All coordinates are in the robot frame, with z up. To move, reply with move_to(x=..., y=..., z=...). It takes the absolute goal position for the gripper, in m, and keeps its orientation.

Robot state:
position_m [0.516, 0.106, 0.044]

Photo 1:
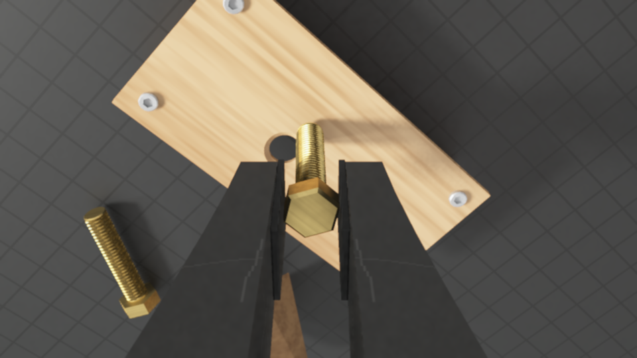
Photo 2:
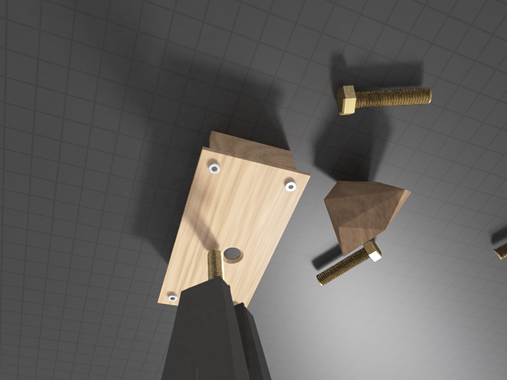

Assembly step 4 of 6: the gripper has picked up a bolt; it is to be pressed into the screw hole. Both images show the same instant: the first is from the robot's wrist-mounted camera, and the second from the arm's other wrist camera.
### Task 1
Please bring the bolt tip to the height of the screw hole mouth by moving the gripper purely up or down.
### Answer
move_to(x=0.516, y=0.106, z=0.042)

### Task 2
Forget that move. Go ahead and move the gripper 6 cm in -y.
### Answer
move_to(x=0.516, y=0.046, z=0.044)
